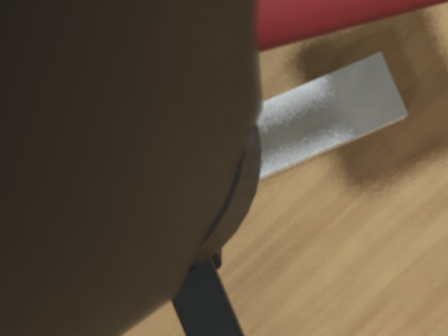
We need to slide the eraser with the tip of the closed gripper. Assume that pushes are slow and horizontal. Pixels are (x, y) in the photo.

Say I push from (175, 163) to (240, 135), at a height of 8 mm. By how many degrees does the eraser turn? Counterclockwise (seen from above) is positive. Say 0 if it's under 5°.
0
